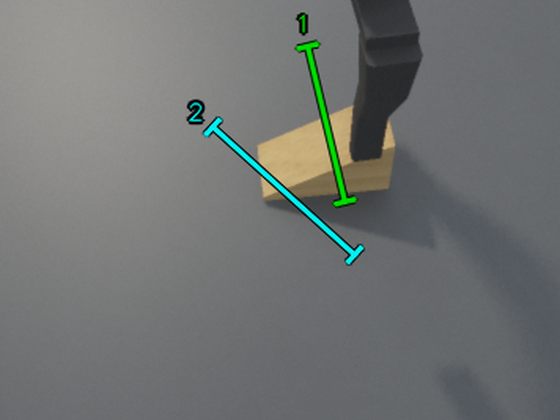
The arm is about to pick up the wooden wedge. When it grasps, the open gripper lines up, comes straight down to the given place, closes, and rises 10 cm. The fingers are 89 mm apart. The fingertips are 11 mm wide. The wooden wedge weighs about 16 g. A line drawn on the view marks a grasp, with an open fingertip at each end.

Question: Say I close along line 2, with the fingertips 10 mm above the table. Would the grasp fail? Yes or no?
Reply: Yes
